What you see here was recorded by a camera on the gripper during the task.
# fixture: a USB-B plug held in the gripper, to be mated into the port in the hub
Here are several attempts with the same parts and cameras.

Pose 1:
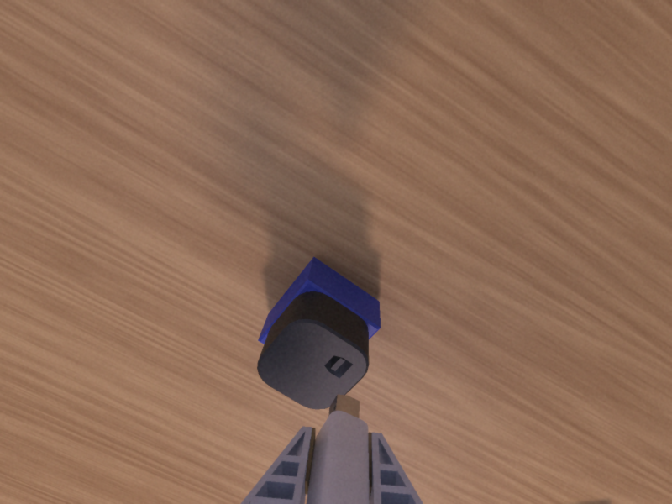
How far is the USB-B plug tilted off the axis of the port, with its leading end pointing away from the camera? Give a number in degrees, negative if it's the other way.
6

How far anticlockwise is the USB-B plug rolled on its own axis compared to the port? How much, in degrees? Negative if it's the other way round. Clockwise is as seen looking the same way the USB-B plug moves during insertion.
10

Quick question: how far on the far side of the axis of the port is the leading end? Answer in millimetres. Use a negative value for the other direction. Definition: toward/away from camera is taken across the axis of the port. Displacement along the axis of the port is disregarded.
-3.7
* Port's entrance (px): (337, 366)

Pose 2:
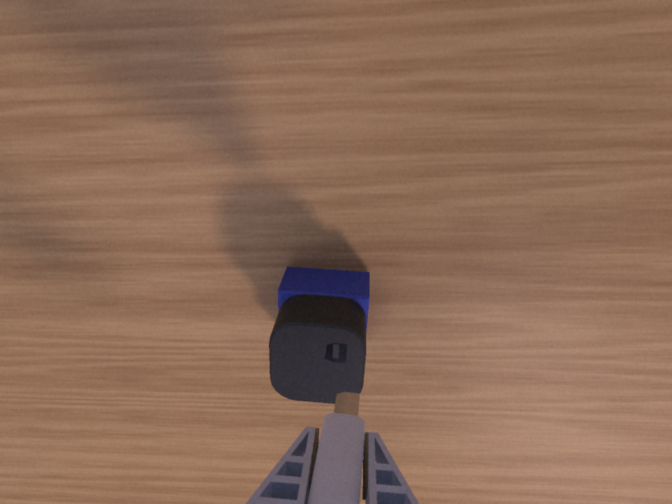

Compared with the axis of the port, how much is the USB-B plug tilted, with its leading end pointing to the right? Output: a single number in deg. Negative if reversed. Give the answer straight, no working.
3

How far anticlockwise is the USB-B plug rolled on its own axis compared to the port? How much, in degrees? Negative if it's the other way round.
0

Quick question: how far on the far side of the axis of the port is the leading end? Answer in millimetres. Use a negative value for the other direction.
1.3
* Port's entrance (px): (335, 352)

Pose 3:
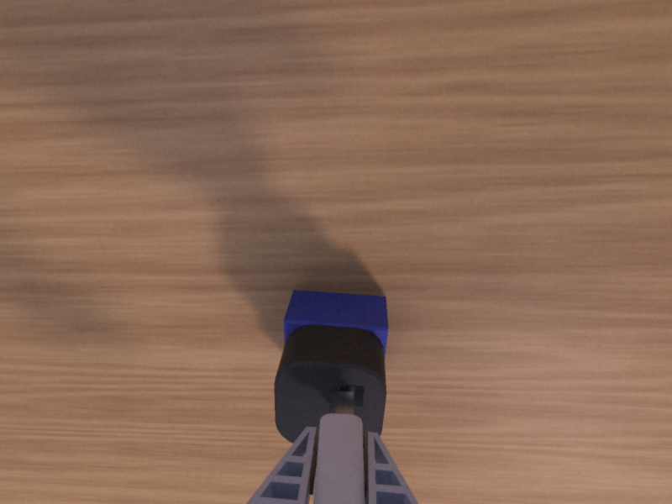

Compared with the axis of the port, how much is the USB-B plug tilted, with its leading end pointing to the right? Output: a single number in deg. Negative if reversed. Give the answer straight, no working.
-2

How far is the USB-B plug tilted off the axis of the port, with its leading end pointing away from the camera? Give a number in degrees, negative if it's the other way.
-1

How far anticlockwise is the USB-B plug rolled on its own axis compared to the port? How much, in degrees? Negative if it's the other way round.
0

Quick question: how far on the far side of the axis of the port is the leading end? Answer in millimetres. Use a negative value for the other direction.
2.0
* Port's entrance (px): (351, 395)

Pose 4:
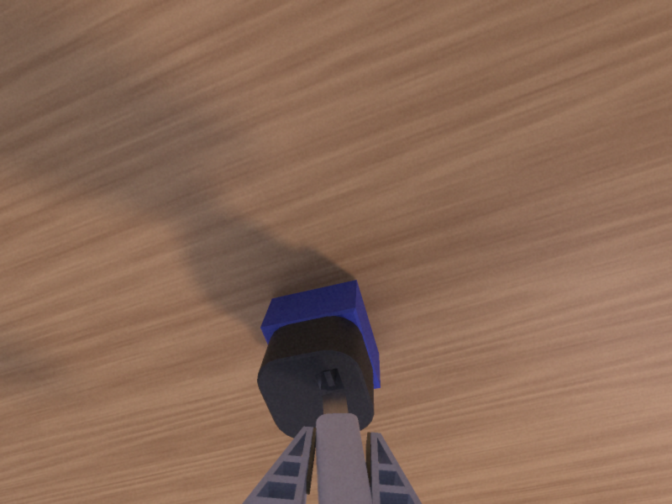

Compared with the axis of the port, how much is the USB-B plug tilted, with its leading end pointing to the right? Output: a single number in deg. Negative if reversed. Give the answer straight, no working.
-9

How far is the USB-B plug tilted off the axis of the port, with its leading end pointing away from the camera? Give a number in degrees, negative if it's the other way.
3

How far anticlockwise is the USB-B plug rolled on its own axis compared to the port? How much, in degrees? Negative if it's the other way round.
-19

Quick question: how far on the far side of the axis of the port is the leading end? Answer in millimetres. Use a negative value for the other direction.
3.2
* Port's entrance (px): (329, 380)

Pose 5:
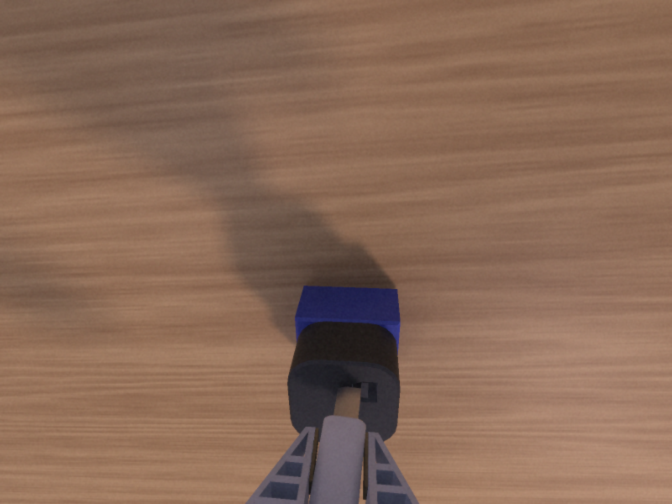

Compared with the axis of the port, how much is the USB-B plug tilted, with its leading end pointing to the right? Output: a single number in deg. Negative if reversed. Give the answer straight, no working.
3

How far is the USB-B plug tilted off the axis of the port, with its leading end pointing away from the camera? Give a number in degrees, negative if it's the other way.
-10

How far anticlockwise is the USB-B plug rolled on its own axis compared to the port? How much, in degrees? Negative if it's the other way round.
-3

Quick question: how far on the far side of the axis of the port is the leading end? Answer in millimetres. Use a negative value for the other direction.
0.3
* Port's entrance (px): (364, 392)

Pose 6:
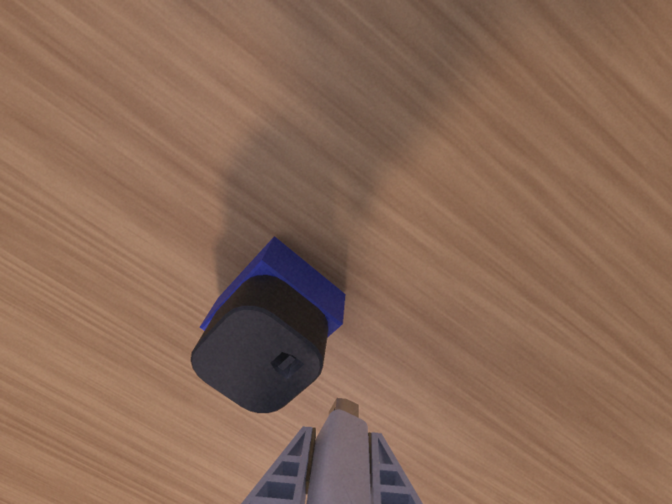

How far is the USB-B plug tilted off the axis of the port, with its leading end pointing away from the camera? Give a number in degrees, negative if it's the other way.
12

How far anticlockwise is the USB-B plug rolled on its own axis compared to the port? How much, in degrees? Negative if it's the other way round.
16

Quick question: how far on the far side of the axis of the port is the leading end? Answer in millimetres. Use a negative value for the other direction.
12.0
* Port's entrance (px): (286, 364)

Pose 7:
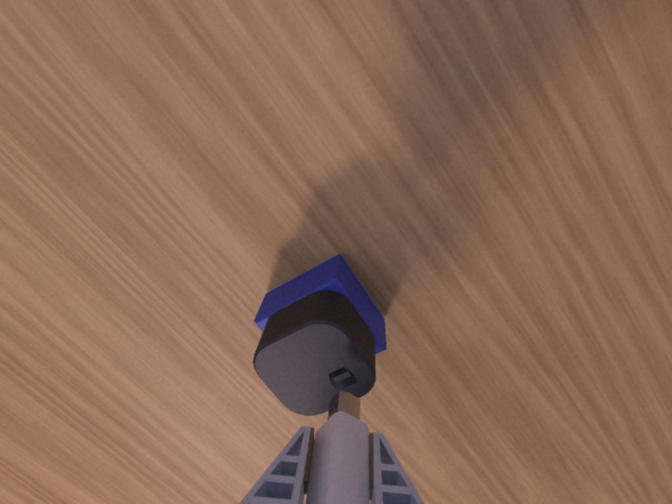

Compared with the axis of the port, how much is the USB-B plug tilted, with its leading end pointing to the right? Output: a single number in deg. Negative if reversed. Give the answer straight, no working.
0

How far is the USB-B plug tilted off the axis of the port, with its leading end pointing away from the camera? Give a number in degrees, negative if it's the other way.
0

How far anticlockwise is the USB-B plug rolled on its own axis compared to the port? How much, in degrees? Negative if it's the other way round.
24

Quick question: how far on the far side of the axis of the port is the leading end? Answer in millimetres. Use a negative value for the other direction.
-1.1
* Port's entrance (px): (341, 378)

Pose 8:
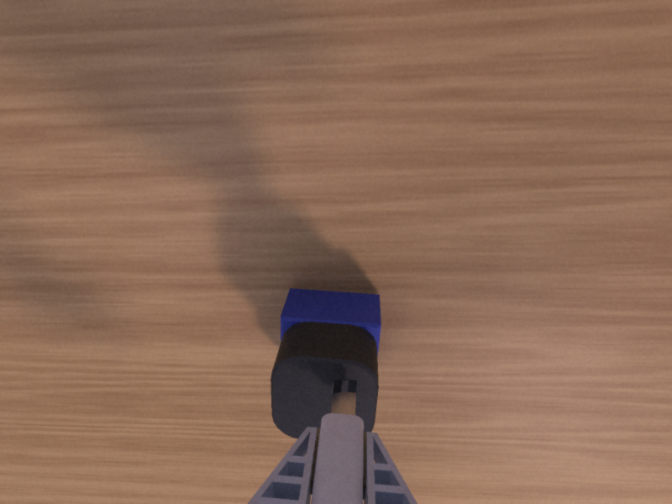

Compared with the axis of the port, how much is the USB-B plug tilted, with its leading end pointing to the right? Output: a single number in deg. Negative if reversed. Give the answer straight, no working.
0

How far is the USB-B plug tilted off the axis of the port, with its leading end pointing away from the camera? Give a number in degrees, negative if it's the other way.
0

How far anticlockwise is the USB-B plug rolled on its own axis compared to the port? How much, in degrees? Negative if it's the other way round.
0

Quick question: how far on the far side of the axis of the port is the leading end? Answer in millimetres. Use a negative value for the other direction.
0.0
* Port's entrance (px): (344, 389)
